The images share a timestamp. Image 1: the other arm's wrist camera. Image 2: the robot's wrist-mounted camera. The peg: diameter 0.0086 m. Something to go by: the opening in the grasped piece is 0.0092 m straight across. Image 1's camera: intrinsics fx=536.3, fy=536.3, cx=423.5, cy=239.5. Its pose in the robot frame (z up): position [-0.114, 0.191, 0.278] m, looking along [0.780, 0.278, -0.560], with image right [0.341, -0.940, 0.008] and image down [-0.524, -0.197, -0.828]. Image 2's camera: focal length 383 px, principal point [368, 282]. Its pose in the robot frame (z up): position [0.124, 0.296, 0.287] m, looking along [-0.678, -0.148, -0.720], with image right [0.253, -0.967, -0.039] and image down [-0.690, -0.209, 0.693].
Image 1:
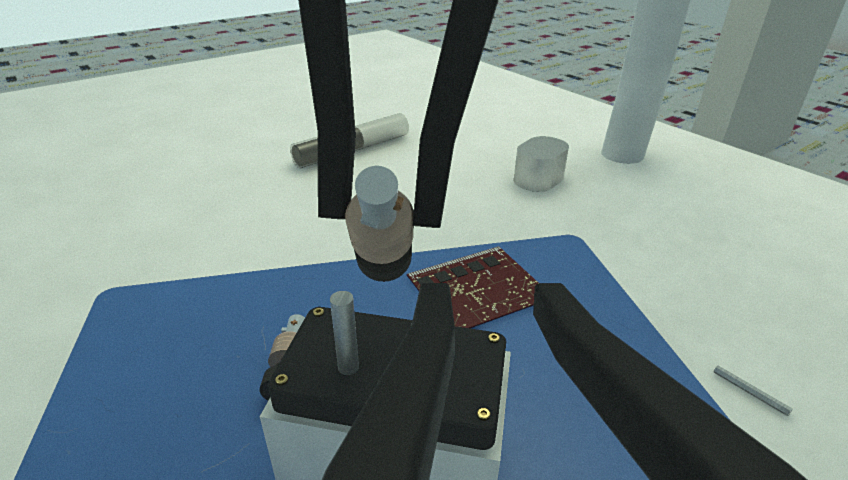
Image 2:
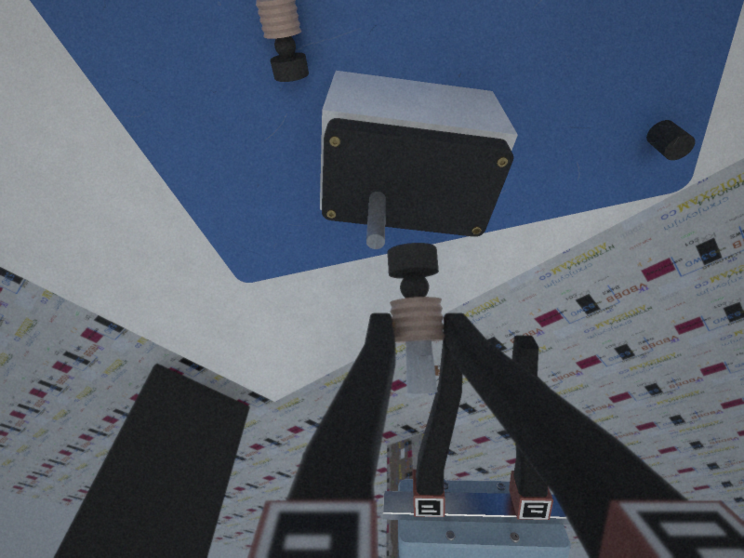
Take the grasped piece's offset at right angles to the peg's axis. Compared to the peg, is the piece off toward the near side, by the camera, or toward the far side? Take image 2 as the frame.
Toward the near side, 7 mm.
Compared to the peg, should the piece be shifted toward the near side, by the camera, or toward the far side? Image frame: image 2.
Toward the far side, 7 mm.
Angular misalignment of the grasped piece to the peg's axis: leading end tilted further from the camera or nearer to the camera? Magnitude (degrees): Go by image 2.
Nearer, 35°
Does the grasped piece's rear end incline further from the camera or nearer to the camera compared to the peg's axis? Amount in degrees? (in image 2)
Further, 35°
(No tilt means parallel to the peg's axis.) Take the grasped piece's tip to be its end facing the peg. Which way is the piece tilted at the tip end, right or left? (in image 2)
Left
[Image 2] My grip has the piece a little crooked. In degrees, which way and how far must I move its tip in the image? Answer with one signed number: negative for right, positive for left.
-3°
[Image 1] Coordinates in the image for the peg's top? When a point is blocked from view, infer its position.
[341, 298]
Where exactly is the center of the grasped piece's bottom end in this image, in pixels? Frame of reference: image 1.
[384, 255]
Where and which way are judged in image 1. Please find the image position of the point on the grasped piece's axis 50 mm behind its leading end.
[377, 195]
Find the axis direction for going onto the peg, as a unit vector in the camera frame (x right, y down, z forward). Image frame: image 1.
[-0.01, 0.83, 0.56]
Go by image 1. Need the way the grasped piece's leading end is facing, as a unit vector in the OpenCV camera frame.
[-0.03, 0.36, 0.93]
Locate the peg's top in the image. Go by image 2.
[375, 241]
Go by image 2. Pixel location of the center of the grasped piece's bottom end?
[411, 249]
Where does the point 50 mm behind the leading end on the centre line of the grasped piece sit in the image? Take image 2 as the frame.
[420, 374]
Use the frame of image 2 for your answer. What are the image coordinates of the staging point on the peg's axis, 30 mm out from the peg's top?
[373, 288]
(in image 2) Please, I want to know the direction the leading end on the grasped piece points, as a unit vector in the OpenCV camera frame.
[-0.05, -0.98, 0.20]
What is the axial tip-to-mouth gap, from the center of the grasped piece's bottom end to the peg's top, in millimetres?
15 mm
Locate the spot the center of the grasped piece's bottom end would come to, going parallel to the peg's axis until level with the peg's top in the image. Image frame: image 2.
[410, 228]
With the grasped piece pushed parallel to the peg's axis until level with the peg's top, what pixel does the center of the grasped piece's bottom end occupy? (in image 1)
[385, 287]
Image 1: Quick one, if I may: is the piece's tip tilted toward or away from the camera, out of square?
Away
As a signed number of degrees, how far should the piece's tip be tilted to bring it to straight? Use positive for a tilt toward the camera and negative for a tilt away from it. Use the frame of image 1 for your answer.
+35°
